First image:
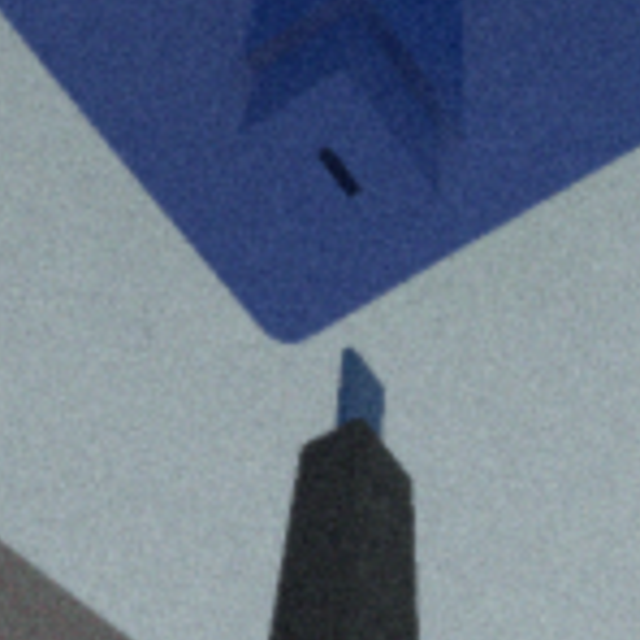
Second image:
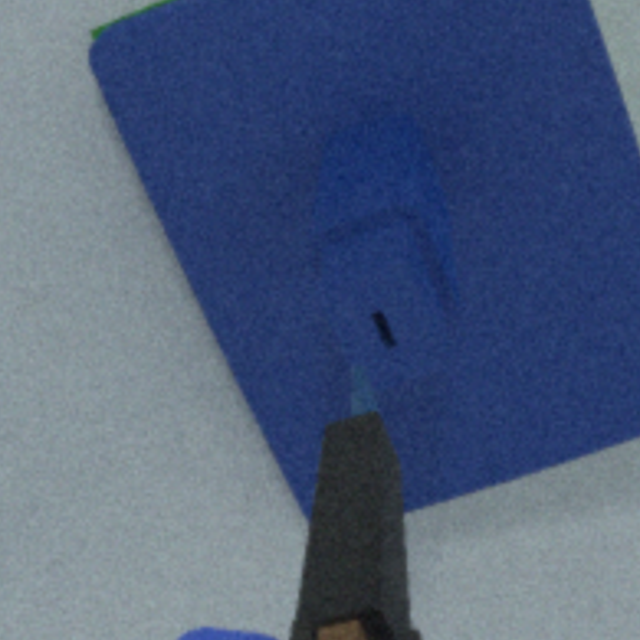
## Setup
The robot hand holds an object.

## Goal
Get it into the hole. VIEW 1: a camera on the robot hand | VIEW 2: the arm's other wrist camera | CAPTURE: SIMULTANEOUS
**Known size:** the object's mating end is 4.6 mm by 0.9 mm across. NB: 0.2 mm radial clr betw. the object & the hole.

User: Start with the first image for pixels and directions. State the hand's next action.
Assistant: Turn the object 2 deg counterclockwise, as seen from its tail end. Shift the object 3.4 mm left and 4.5 mm toward the camera. Then guide it straight in.
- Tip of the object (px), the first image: x=363, y=369
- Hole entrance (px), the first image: x=339, y=172
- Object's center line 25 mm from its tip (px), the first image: x=348, y=598
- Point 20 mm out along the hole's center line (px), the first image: x=323, y=296
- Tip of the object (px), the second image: x=365, y=383
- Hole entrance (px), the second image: x=384, y=330
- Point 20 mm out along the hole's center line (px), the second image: x=382, y=418
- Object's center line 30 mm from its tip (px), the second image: x=358, y=572
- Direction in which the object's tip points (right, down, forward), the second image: [-0.01, -0.25, 0.97]
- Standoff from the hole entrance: 22.1 mm
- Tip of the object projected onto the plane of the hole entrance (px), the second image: x=369, y=288
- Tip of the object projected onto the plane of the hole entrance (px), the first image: x=374, y=224
